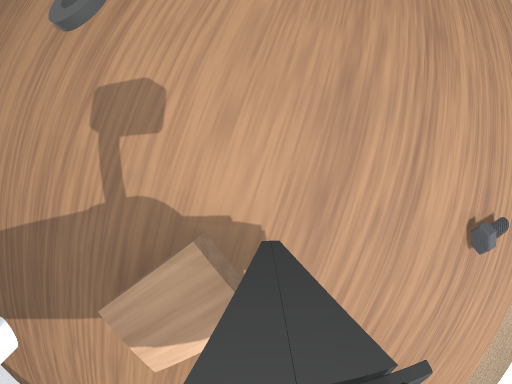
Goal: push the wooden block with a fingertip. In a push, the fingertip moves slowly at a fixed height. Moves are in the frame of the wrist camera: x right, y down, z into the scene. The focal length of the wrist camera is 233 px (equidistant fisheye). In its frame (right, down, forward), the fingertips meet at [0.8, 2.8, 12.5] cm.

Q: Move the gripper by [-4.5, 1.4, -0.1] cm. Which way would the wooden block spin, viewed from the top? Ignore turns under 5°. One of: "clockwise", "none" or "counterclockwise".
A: counterclockwise
